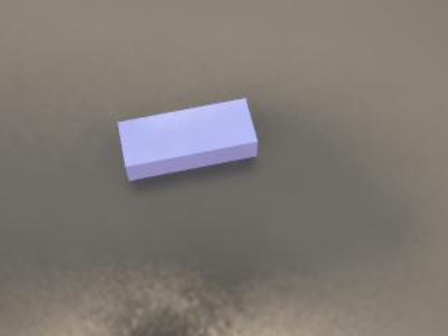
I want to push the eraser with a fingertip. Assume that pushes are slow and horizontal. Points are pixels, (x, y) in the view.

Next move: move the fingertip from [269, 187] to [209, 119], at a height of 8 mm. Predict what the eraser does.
It slides, and turns counterclockwise by about 45° (seen from above).
